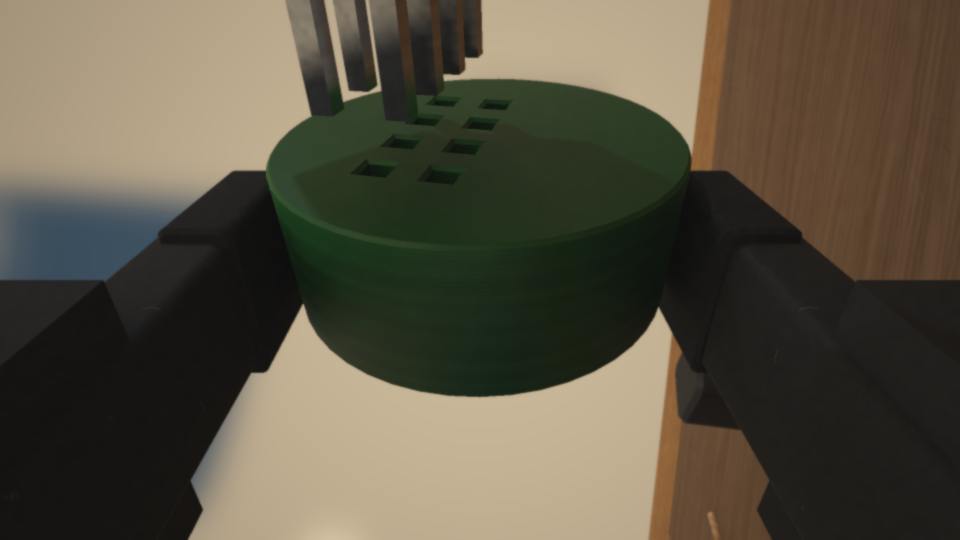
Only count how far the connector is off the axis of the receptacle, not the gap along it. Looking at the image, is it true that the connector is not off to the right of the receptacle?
Yes
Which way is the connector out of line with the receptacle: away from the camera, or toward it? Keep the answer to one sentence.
It is out of line toward the camera.
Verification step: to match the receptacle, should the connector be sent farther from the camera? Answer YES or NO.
YES
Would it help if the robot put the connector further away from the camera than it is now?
Yes
